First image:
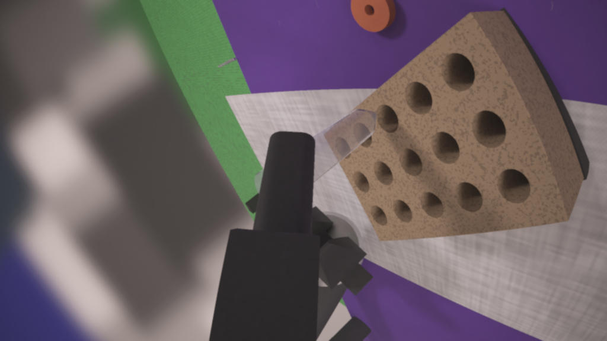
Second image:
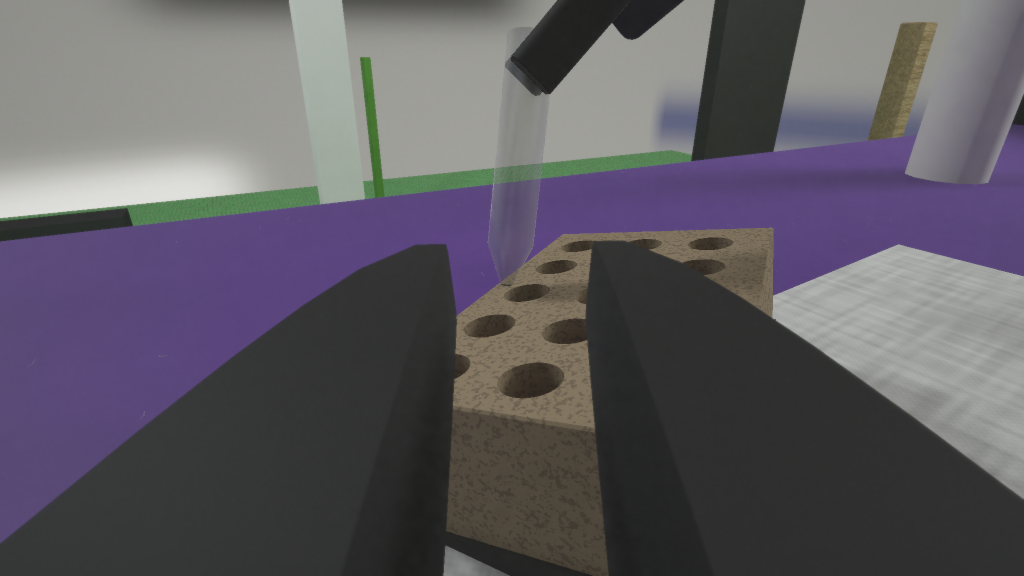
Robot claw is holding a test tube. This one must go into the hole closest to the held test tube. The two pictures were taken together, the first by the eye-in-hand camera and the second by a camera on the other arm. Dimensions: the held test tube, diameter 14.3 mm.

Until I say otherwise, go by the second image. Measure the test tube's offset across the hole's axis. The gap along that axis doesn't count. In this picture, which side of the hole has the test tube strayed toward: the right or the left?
It has strayed toward the left.
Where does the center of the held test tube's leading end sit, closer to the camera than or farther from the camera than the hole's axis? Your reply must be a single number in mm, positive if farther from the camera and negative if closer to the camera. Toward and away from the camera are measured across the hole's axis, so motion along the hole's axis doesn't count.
-0.1
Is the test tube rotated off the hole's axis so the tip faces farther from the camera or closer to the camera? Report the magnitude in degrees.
10 degrees closer
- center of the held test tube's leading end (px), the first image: [373, 114]
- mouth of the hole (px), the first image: [387, 118]
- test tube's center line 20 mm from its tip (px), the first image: [354, 128]
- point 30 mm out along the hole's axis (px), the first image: [341, 140]
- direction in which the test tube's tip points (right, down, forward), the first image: [0.61, -0.46, 0.64]
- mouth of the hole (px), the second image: [526, 292]
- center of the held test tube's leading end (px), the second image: [506, 285]
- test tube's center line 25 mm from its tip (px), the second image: [514, 205]
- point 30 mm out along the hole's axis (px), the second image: [511, 199]
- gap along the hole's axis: 3.7 mm
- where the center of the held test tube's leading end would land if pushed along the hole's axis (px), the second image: [508, 295]
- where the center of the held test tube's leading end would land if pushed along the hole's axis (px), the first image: [378, 112]
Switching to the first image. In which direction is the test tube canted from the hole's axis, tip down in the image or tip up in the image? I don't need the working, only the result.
up
